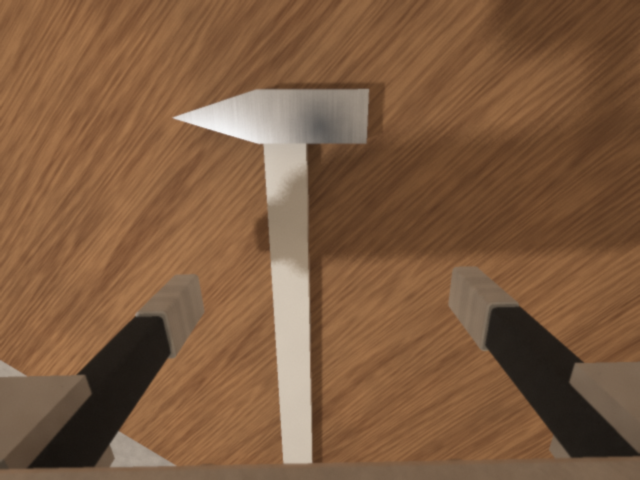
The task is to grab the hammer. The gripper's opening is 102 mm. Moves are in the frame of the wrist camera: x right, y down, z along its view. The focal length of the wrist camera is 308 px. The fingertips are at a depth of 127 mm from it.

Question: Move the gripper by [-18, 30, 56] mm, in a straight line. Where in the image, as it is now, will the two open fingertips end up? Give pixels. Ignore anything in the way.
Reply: [206, 327] and [378, 323]

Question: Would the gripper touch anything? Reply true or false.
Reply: false

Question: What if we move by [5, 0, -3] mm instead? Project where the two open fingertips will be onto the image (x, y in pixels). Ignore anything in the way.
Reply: [211, 295] and [466, 288]

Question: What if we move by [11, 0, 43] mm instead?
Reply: [251, 280] and [436, 275]
